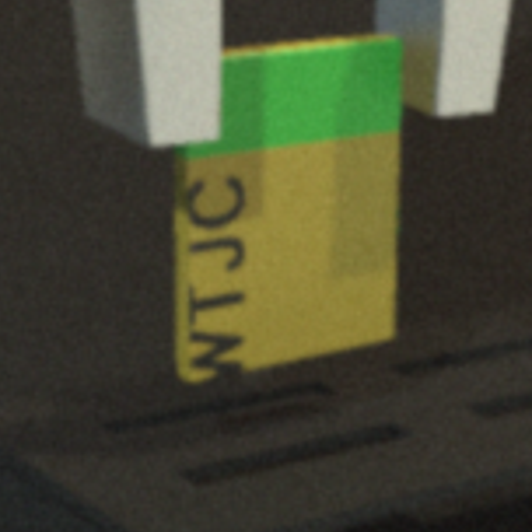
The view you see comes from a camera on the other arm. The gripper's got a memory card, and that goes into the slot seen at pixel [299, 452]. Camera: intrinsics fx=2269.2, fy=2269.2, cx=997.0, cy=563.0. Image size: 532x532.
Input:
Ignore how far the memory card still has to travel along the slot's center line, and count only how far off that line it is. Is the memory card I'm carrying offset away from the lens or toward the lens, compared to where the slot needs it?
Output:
It's offset away from the lens.
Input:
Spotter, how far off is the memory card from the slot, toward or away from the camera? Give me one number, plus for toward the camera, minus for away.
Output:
-5.1 mm
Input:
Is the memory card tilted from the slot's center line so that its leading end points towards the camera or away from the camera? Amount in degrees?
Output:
Away, 0.7°
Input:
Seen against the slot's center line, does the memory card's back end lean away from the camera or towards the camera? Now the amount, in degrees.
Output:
Towards, 0.7°
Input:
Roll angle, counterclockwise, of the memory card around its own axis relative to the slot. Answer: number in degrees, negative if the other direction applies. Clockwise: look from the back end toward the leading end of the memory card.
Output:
0.0
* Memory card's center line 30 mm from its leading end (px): [291, 66]
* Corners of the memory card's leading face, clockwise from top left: [177, 376], [380, 333], [393, 339], [190, 383]
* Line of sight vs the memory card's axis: 68.1°
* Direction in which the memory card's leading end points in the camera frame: [-0.14, 0.89, 0.43]
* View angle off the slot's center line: 66.6°
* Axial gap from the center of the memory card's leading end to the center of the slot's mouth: 8.3 mm
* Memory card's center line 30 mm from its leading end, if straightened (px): [298, 66]
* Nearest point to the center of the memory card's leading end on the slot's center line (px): [302, 376]
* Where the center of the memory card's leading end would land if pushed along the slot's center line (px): [287, 432]
